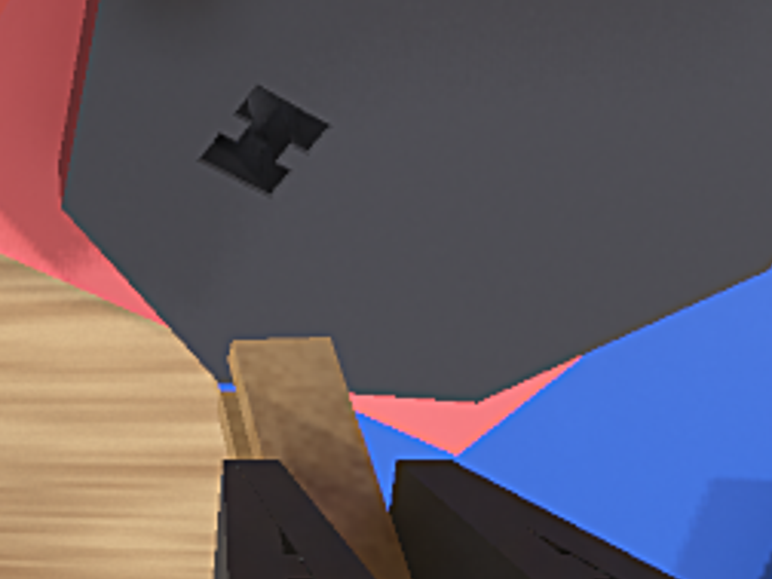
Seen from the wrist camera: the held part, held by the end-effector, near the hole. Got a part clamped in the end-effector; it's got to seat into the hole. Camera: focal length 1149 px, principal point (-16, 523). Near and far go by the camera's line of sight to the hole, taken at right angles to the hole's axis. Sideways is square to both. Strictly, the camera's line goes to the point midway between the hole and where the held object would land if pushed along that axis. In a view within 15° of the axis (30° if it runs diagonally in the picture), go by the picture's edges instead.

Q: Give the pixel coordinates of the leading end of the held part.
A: (271, 373)
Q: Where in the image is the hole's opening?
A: (264, 144)
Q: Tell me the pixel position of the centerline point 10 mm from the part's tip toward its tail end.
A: (295, 459)
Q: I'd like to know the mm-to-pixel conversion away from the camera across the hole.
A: 7.8
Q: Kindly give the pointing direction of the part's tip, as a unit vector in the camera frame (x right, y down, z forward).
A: [-0.05, -0.80, 0.60]
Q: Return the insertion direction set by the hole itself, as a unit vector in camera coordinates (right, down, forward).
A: [0.00, -0.78, 0.63]
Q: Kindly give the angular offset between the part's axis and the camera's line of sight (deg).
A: 48 degrees
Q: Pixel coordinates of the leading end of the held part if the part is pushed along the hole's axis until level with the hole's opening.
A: (220, 149)
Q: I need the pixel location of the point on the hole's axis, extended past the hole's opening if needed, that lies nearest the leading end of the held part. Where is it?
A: (325, 368)
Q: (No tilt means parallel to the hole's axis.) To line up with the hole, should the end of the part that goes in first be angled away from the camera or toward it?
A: away
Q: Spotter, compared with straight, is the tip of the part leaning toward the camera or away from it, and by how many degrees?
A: Toward the camera, 3°
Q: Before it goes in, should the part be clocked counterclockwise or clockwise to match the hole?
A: clockwise
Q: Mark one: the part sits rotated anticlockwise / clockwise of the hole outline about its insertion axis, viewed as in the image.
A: anticlockwise
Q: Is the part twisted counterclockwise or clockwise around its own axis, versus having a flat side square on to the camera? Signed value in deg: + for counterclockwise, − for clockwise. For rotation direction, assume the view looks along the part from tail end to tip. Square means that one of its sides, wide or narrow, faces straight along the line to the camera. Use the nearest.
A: -22
